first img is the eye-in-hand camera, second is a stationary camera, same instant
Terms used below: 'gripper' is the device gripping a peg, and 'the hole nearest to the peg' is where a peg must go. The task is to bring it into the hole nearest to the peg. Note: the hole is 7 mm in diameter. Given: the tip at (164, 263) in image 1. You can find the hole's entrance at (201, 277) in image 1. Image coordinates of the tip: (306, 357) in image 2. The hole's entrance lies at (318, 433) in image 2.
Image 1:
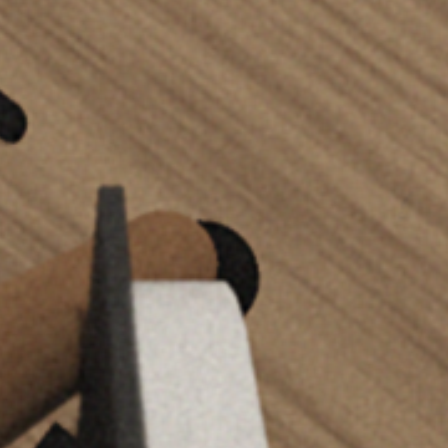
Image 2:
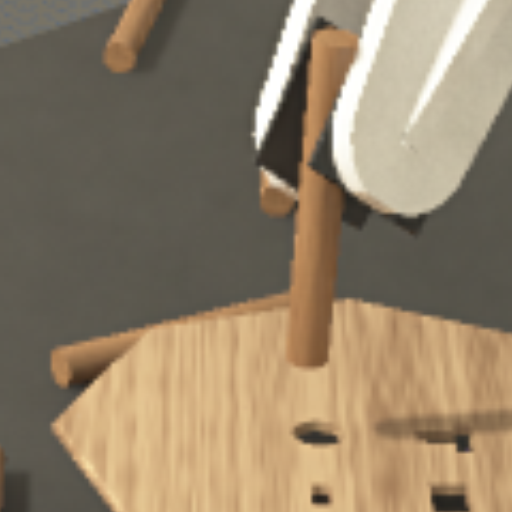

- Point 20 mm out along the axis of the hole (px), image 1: (130, 341)
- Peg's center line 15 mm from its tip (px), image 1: (83, 312)
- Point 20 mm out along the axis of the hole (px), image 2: (326, 299)
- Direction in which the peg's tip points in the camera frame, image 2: [-0.08, 0.85, 0.53]
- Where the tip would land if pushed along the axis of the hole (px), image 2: (302, 438)
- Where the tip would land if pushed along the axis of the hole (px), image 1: (203, 232)

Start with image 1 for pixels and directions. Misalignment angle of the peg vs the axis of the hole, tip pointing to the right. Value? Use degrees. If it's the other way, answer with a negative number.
3

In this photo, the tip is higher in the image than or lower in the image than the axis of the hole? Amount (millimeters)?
2.7 mm higher

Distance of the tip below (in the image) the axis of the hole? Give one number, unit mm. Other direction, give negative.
-2.7

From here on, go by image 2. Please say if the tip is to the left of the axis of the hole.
Yes

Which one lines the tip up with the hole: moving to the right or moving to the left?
Right
